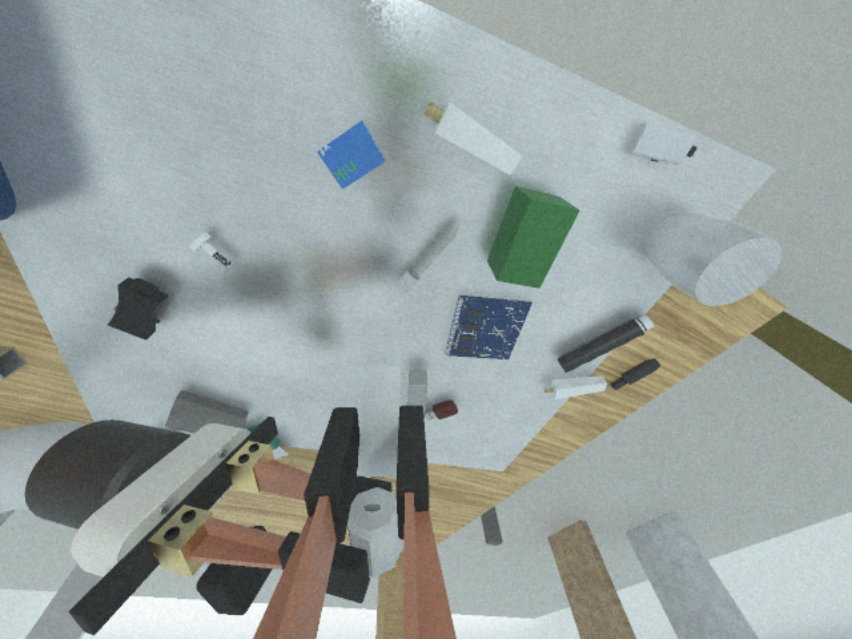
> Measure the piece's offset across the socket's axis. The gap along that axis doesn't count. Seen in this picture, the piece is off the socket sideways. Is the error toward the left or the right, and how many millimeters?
Toward the right, 3.5 mm
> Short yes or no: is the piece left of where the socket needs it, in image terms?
No
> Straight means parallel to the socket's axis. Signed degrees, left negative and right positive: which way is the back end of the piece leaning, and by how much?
+5°
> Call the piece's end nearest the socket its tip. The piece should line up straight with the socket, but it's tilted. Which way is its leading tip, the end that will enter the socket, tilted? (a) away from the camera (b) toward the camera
a
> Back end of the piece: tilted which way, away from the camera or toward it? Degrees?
Toward the camera, 4°
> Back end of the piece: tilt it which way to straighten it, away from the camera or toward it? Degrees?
Away from the camera, 4°
